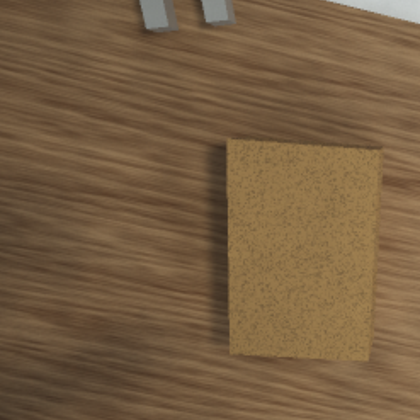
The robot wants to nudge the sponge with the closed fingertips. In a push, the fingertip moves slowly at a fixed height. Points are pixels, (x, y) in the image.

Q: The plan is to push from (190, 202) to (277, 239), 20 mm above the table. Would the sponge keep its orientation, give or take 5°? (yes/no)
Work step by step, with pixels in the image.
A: In the image, it goes mostly right.
The center of mass is at (308, 248).
The push's line passes through the center of mass.
Pushing right, through the center of mass, slides it with almost no turn.
Answer: yes
